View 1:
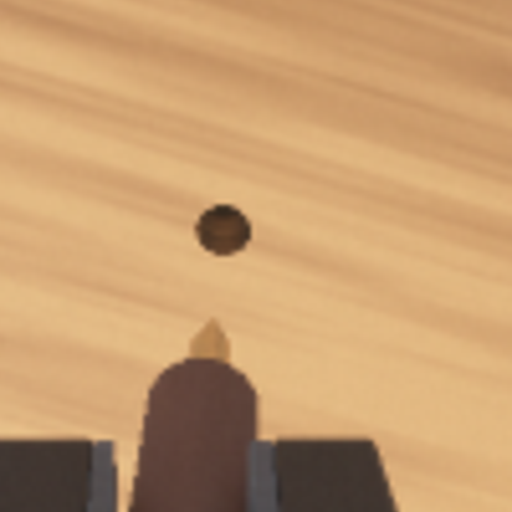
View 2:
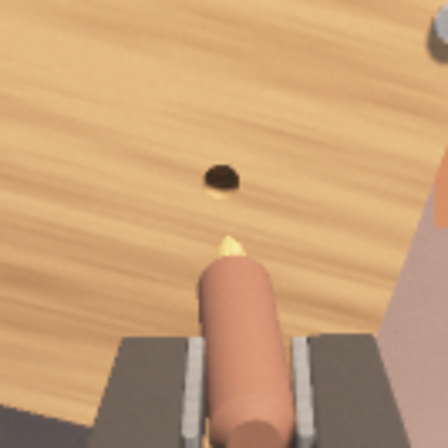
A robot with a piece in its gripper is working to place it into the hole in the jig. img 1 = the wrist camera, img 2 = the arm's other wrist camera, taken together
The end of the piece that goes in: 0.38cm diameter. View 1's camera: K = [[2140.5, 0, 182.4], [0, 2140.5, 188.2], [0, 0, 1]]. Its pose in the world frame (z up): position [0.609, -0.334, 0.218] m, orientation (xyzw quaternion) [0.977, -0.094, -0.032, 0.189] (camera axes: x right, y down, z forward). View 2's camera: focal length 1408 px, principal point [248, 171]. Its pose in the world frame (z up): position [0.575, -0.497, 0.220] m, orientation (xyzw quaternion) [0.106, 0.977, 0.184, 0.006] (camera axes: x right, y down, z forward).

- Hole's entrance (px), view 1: [223, 230]
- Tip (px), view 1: [213, 320]
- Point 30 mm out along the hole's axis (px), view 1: [220, 362]
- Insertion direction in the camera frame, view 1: [0.03, -0.38, 0.93]
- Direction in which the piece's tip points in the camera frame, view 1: [0.06, -0.39, 0.92]
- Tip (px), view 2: [228, 237]
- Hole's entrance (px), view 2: [221, 181]
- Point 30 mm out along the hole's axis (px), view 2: [223, 263]
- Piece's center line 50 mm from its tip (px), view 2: [251, 420]
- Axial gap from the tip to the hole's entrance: 21 mm
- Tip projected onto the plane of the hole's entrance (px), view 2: [226, 181]
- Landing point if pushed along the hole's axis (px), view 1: [216, 230]
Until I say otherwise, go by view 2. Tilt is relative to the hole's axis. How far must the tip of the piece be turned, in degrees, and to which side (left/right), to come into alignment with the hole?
2 degrees, right
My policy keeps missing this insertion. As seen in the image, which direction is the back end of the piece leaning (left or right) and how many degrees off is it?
Right, 2 degrees
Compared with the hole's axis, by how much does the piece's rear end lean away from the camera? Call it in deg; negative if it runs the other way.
-1
